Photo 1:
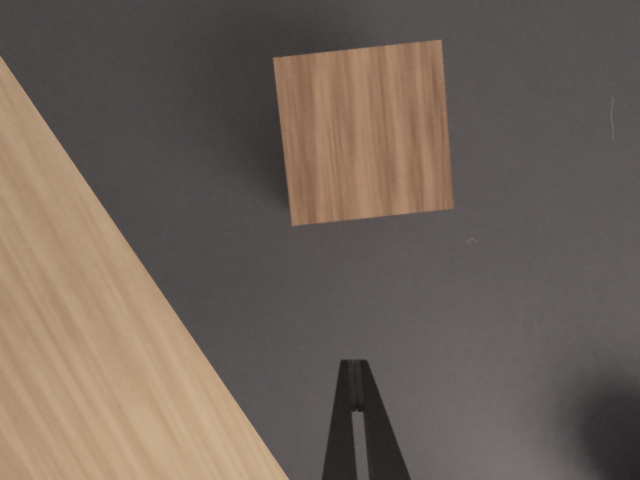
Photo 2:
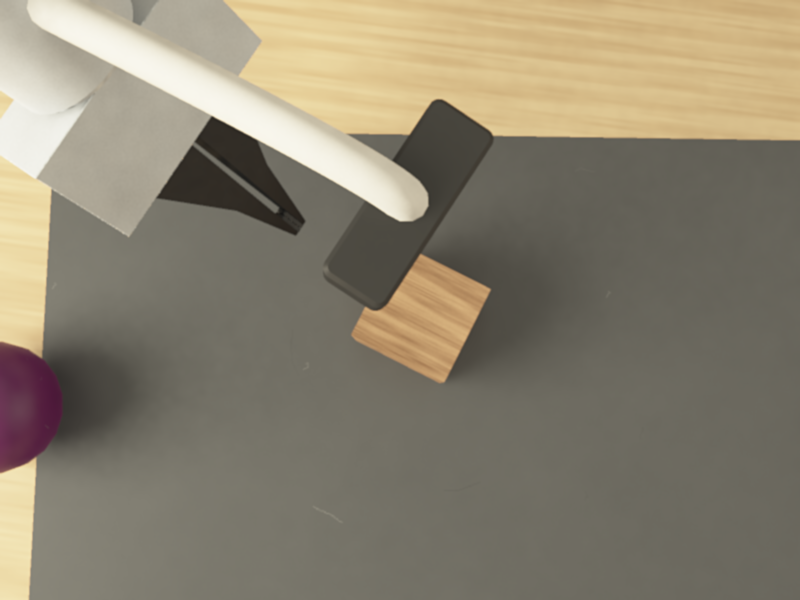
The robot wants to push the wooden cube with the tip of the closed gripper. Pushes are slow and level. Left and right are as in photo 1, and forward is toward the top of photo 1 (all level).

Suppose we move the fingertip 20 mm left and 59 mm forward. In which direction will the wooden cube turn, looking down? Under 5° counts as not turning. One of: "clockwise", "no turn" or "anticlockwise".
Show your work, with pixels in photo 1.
The push goes from (353, 363) to (289, 178).
In photo 1, it goes mostly up.
The center of mass is at (356, 146). Projected to the push's height, it's at (363, 137).
The push's line passes left of the center of mass.
Pushing up, left of the center of mass, turns it clockwise.
Answer: clockwise
